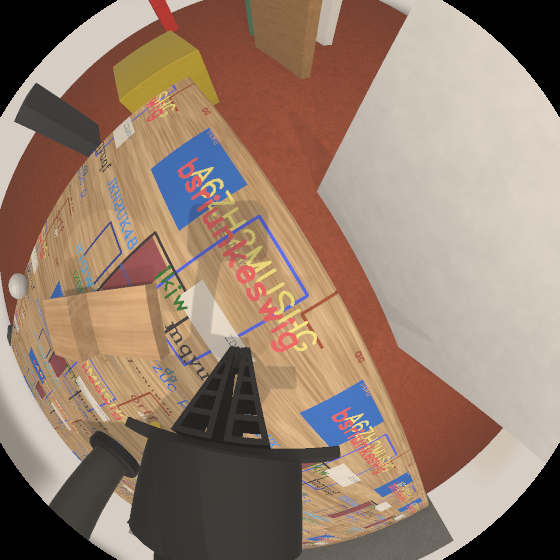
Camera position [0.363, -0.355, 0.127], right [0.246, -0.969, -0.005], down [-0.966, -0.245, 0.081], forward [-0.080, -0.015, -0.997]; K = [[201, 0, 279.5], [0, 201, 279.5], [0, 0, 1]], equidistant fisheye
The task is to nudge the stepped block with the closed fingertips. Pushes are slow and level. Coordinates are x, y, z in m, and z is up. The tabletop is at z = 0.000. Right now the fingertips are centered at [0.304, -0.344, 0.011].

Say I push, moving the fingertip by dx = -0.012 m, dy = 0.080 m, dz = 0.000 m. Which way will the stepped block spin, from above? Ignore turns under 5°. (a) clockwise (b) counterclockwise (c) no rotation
c
